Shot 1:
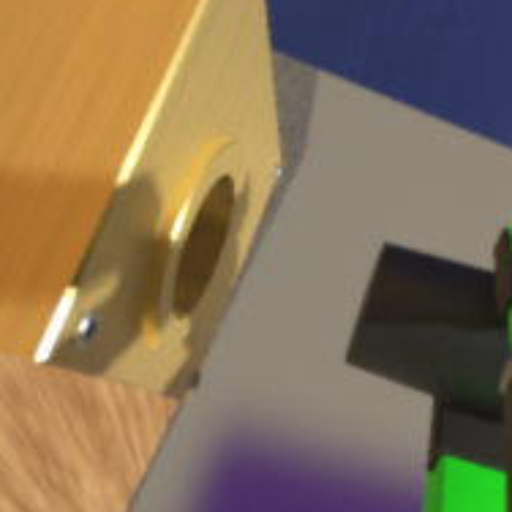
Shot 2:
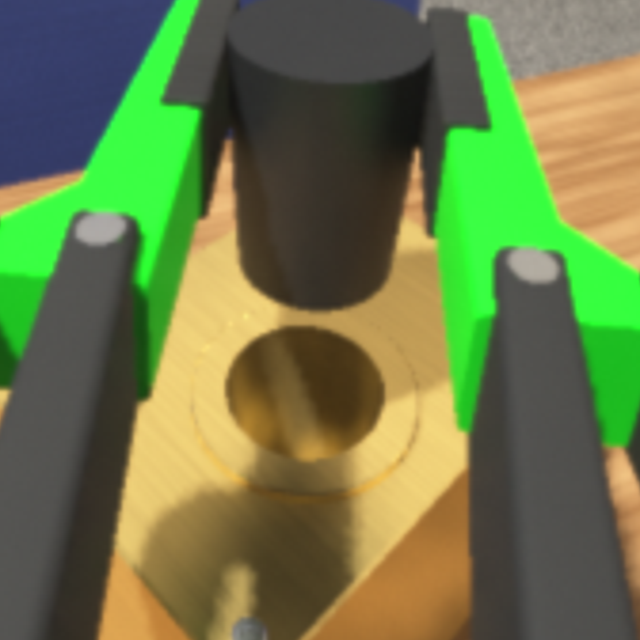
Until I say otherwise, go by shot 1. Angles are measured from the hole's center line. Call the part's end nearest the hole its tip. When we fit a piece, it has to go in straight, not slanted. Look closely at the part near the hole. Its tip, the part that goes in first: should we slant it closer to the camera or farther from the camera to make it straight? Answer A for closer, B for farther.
B
